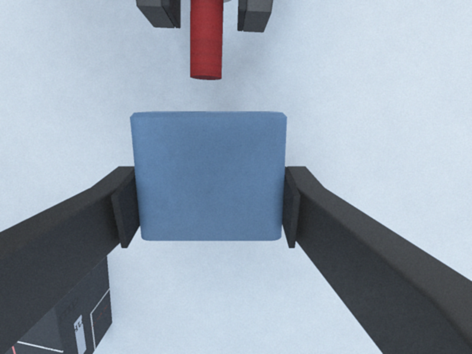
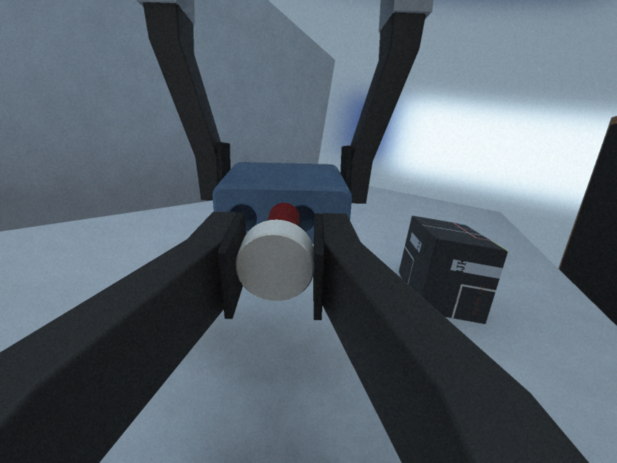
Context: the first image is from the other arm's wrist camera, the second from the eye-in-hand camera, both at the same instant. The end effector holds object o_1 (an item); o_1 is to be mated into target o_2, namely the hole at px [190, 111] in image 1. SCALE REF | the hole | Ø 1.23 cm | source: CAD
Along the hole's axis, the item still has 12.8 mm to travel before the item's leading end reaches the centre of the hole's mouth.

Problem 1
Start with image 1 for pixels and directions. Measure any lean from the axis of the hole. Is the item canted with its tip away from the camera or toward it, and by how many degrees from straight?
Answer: Tip toward the camera, 3°
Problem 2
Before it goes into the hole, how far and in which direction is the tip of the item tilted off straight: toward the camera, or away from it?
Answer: 3° toward the camera
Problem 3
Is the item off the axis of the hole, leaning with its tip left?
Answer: Yes
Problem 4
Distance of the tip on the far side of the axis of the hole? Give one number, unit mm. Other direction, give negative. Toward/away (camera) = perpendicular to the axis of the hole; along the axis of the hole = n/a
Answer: -6.5
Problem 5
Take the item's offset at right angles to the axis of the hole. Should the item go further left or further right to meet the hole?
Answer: left
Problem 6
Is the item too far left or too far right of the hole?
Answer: right
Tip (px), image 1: (205, 77)
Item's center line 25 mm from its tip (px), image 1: (206, 5)
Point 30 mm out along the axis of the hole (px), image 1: (187, 31)
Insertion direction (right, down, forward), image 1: [0.00, 0.97, 0.25]
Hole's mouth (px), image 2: (301, 219)
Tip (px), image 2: (284, 217)
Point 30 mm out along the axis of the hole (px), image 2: (302, 248)
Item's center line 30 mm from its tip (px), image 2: (277, 253)
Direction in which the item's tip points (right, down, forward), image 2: [0.01, -0.41, 0.91]
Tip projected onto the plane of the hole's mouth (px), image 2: (285, 207)
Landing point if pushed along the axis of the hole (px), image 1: (206, 112)
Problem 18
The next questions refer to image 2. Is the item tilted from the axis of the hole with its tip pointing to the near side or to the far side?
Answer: Near side
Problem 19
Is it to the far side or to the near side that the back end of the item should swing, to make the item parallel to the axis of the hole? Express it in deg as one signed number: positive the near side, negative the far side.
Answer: 3
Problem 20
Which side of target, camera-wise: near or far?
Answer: Near.
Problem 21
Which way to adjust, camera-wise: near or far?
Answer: Far.
